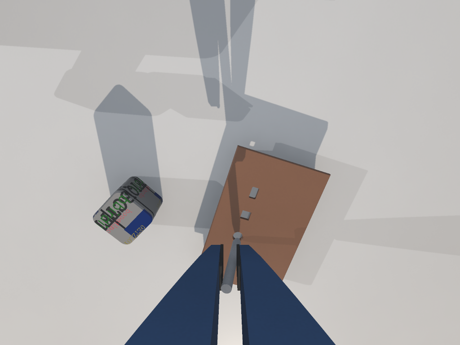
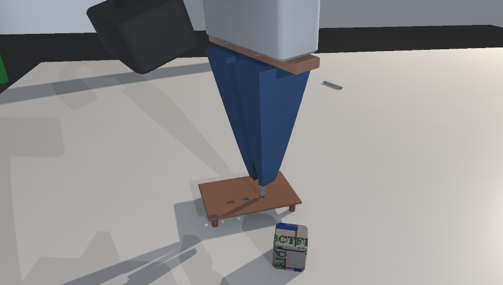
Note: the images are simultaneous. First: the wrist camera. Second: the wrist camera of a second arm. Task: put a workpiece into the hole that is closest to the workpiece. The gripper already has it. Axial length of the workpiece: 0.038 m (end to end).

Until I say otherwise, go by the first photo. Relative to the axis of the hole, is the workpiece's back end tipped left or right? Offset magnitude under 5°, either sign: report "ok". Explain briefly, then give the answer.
Tip at (237, 240)
30 mm back along its center line: (229, 276)
If it were straight, that would be at (239, 279)
The difference has a component of 9.9 px left
At about 2.43 px/mm, that's 9.9 / 2.43 = 4.1 mm
Its back end leans asin(4.1 / 30) = 8° that way, so its tip points right
Answer: Left

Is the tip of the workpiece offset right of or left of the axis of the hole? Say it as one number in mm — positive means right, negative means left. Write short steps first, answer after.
Tip at (237, 240), hole at (237, 236)
Gap along the axis ≈ 1.9 mm
Pushed straight in, it lands at (237, 238)
Its miss has a component of 0.7 px left
Scale that way ≈ 1.92 px/mm
Offset = 0.7 / 1.92 = 0.4 mm
Answer: -0.4

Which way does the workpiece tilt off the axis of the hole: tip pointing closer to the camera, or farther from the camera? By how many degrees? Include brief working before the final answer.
If it were straight, the workpiece would be seen about 32° from end-on
It's seen about 30° from end-on
Its back end leans 32 - 30 = 2° closer to the camera, so its tip points farther from the camera
Answer: Farther, 2°
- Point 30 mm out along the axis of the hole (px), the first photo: (239, 274)
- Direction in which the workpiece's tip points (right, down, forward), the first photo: [0.14, -0.27, 0.95]
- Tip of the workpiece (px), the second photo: (262, 194)
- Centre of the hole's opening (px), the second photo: (261, 196)
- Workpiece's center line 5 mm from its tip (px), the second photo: (262, 190)
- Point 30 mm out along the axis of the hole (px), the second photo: (262, 165)
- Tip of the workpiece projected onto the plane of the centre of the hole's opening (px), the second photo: (262, 196)
